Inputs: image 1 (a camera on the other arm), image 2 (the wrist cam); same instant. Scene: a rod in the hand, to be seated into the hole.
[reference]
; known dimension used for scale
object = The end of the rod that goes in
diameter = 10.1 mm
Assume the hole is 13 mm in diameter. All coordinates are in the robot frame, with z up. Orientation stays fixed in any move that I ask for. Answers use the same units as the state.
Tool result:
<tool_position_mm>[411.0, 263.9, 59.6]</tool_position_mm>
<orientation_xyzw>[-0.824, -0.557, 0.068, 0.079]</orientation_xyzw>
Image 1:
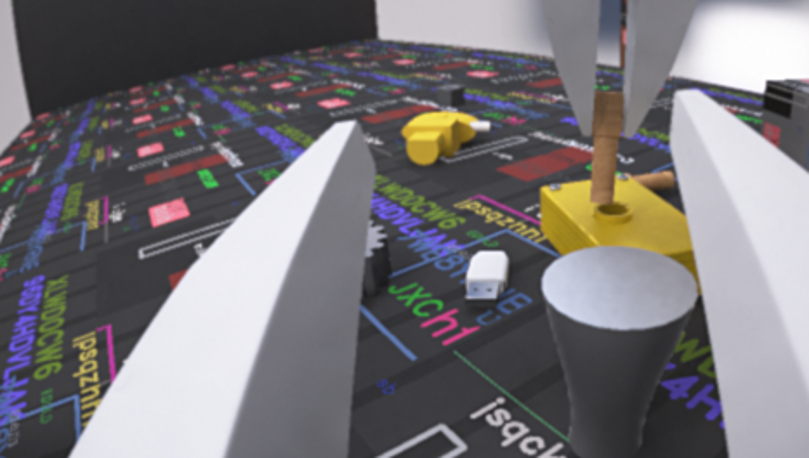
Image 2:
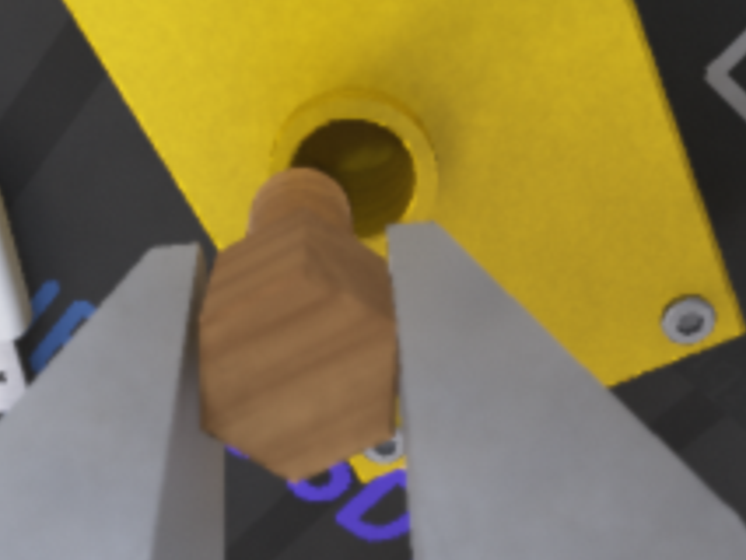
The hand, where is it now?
[411.0, 263.9, 59.6]
